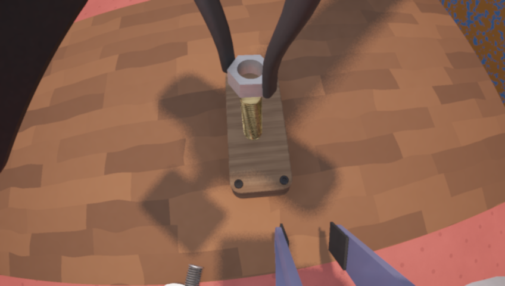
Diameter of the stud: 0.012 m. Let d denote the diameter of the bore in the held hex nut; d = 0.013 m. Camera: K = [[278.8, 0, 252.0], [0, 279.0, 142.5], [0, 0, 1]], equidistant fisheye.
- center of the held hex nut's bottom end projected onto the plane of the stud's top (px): (250, 89)
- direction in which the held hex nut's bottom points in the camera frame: [-0.03, 0.47, 0.88]

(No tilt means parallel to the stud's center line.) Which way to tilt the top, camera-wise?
Toward the camera.

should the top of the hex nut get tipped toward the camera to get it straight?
yes
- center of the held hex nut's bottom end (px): (249, 82)
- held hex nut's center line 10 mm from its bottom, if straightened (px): (249, 70)
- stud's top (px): (250, 95)
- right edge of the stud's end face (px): (261, 94)
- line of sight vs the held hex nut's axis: 40 deg
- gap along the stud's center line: 6.5 mm

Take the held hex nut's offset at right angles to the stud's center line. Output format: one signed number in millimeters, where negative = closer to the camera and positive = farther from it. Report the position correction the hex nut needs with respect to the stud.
-3.3

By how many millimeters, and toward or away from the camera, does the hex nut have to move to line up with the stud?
3.3 mm toward the camera.
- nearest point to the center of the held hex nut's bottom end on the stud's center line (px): (250, 87)
